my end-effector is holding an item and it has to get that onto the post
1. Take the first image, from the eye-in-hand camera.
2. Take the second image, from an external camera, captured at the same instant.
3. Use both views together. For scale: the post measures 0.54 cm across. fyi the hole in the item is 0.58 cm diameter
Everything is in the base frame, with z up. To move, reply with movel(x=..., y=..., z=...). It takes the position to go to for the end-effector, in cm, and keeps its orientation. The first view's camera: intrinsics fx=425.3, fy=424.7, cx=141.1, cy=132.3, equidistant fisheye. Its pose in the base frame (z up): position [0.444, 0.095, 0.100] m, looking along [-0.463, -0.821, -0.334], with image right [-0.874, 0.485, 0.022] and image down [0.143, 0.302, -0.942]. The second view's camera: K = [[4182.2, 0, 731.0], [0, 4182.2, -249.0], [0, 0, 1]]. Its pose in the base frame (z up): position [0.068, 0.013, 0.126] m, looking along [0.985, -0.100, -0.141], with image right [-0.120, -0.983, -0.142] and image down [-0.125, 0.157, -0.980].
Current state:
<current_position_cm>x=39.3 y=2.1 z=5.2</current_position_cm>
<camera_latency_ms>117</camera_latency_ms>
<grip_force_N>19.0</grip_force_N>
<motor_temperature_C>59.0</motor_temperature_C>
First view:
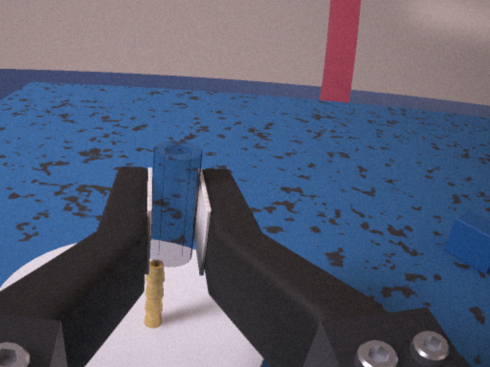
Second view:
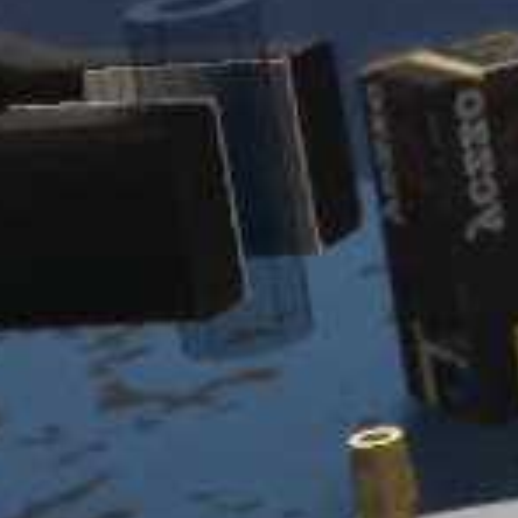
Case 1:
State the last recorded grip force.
19.0 N
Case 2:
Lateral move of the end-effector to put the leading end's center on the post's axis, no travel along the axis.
movel(x=39.2, y=1.2, z=5.2)
